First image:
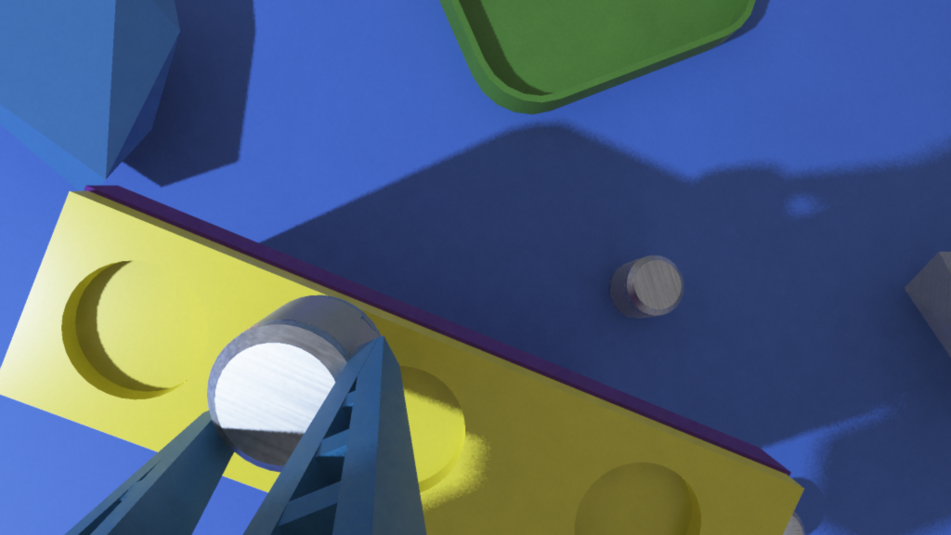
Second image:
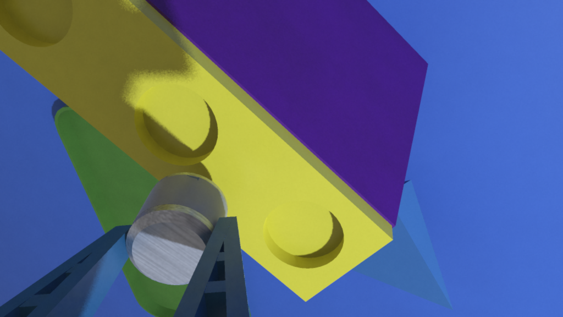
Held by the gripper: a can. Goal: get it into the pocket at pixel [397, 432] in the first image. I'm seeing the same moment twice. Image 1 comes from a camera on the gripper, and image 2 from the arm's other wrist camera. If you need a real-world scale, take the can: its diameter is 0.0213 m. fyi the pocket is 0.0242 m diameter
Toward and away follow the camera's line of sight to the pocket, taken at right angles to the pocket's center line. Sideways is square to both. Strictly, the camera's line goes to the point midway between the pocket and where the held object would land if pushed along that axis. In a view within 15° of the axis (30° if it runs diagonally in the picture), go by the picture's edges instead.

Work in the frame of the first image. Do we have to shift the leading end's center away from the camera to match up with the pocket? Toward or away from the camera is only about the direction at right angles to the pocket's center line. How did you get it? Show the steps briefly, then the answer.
The first image: leading end at [325, 355], pocket at [397, 432]
The second image: leading end at [189, 203], pocket at [175, 126]
Let g be the gap along the axis, d the offset away from the first image's camera, and s the offset to the right in the first image
s ≈ -15.5 mm
In the first image it looks -11.2 mm out along the axis: 0.32 g + 0.93 d + 0.17 s = -11.2
In the second image it looks 12.2 mm out along the axis: 0.53 g - 0.83 d + 0.18 s = 12.2
Solving: g = 9.0 mm, d = -12.3 mm
Answer: Yes
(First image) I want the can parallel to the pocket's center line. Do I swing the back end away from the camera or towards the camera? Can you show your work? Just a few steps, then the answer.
Leading end at [325, 355]
20 mm back along its center line: [284, 398]
If it were straight, that would be at [306, 388]
The difference has a component of 15.8 px away from the camera
At about 7.12 px/mm, that's 15.8 / 7.12 = 2.2 mm
Its back end leans asin(2.2 / 20) = 6° that way, so its leading end points towards the camera
Answer: Towards
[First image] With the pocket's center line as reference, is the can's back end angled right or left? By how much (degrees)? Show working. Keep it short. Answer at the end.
Leading end at [325, 355]
20 mm back along its center line: [284, 398]
If it were straight, that would be at [306, 388]
The difference has a component of 18.6 px left
At about 7.39 px/mm, that's 18.6 / 7.39 = 2.5 mm
Its back end leans asin(2.5 / 20) = 7° that way, so its leading end points right
Answer: Left, 7 degrees
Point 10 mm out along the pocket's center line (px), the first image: [395, 451]
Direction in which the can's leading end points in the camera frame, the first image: [0.07, -0.18, 0.98]
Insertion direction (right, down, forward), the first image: [-0.09, -0.11, 0.99]
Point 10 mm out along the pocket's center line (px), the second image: [160, 140]
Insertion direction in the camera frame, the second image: [0.16, -0.43, 0.89]
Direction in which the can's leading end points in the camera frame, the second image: [0.00, -0.42, 0.91]
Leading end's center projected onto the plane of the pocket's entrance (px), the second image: [200, 187]
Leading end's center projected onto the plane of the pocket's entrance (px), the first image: [331, 344]
